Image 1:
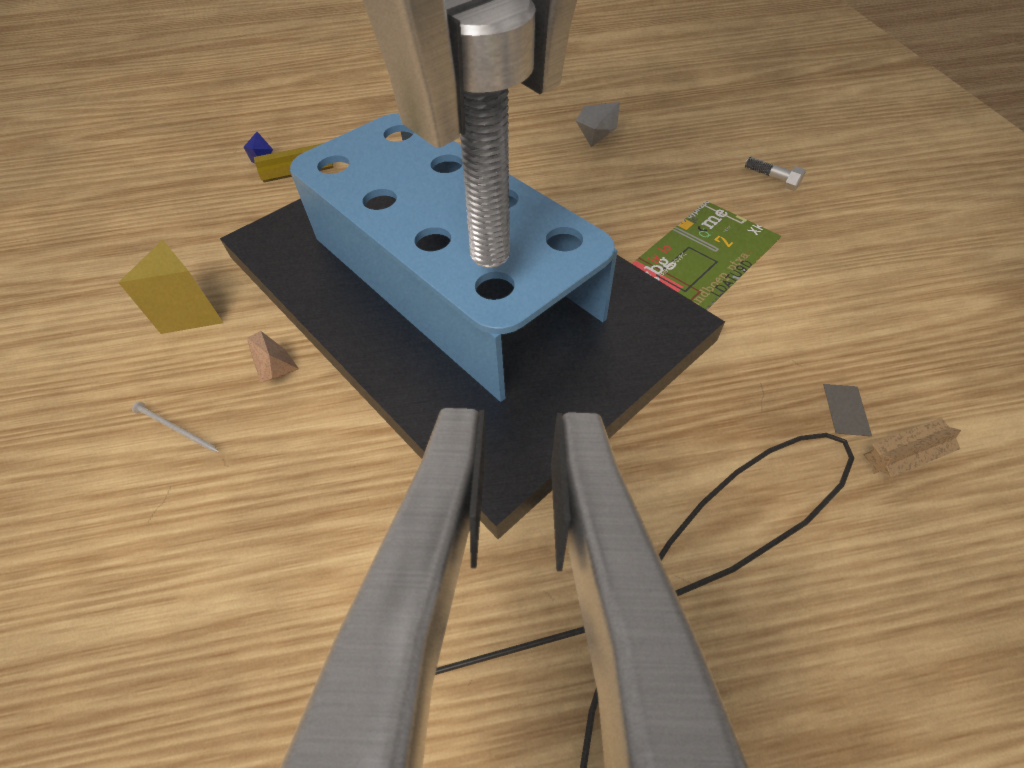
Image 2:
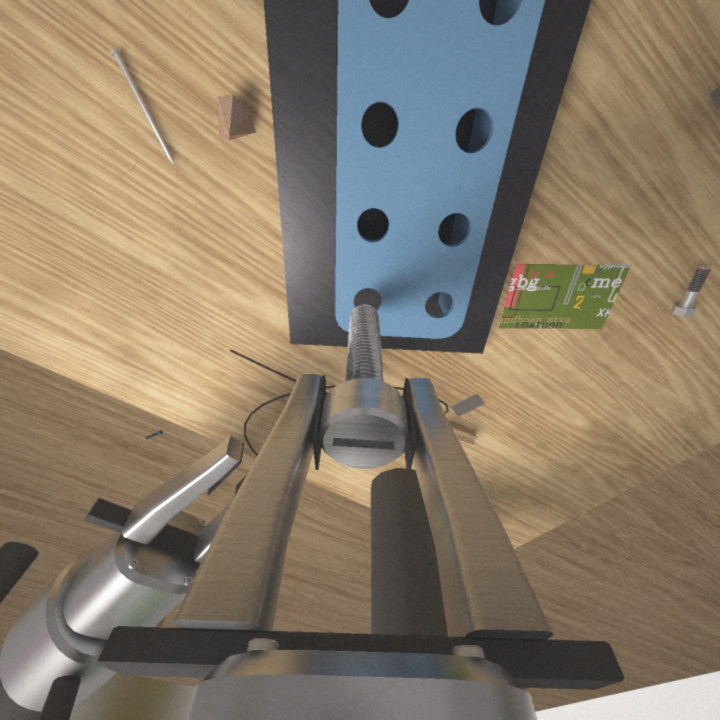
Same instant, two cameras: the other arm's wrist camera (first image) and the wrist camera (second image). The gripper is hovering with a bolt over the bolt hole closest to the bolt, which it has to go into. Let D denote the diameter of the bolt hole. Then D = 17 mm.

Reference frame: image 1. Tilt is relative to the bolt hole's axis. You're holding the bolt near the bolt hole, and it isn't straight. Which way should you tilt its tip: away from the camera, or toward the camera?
toward
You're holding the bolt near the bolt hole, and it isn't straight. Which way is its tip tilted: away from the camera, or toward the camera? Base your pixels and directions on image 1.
away
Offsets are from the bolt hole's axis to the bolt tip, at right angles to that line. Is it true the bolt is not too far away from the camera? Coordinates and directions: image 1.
Yes
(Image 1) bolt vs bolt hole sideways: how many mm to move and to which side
0.9 mm, right
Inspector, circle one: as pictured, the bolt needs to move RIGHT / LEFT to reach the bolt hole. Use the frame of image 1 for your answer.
Right
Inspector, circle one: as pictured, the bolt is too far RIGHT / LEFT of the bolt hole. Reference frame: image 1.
Left
